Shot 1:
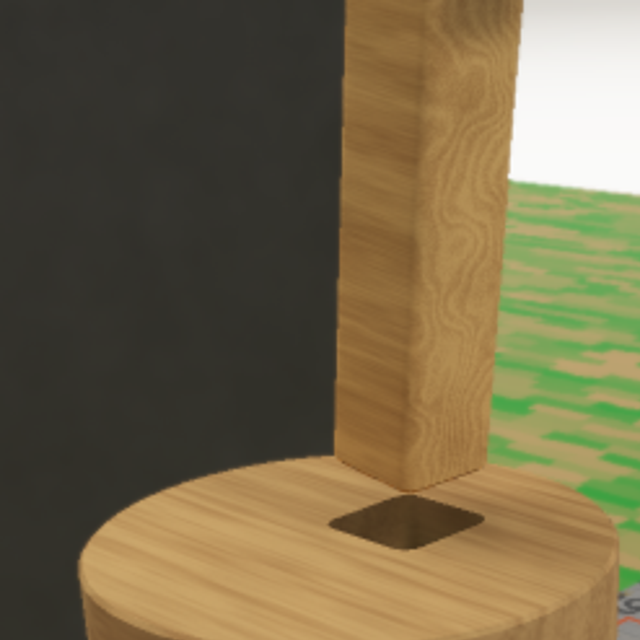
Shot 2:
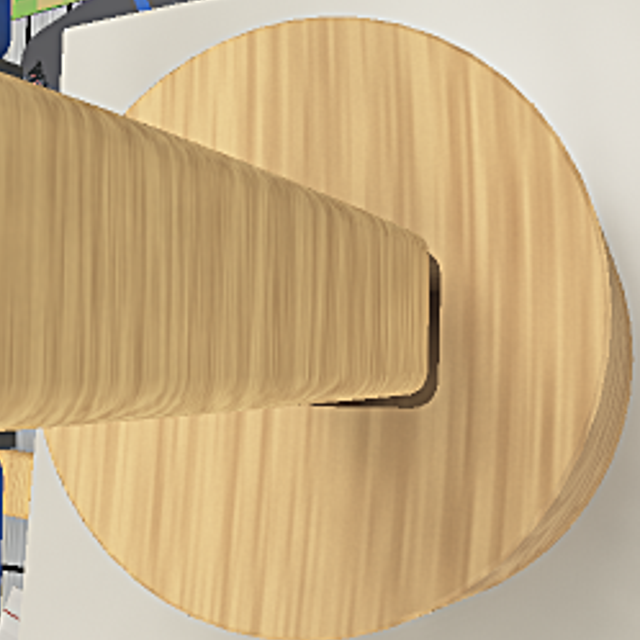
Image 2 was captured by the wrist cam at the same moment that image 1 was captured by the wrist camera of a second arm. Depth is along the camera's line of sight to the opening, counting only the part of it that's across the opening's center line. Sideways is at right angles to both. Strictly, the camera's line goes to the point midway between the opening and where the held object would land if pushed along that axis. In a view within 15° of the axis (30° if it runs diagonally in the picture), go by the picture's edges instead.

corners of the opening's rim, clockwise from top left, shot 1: [319, 524], [406, 492], [493, 518], [406, 553]
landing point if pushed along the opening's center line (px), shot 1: [412, 517]
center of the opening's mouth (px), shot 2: [365, 328]
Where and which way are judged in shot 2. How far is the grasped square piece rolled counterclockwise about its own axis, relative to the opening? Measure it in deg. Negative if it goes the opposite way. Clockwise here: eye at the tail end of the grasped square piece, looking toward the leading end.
-1
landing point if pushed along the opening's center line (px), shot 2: [377, 324]
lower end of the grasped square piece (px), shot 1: [410, 463]
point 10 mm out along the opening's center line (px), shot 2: [345, 318]
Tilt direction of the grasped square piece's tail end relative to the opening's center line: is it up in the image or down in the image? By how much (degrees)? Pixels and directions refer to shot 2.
down, 6 degrees
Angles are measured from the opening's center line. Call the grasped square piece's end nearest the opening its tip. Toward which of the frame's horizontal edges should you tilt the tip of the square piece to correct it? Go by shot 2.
Toward the bottom edge
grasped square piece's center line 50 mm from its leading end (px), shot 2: [209, 293]
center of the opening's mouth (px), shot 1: [406, 521]
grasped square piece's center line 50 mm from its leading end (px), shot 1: [422, 221]
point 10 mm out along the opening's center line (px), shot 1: [404, 476]
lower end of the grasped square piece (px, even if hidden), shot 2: [355, 312]
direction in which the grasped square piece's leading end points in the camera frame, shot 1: [-0.04, 0.83, 0.55]
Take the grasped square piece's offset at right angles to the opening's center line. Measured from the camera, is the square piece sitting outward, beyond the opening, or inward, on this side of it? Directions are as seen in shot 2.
Inward
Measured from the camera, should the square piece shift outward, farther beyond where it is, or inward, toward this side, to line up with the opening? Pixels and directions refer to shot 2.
Outward
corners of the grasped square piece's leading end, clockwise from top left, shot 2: [290, 242], [423, 238], [421, 387], [288, 382]
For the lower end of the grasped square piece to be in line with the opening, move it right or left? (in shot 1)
left
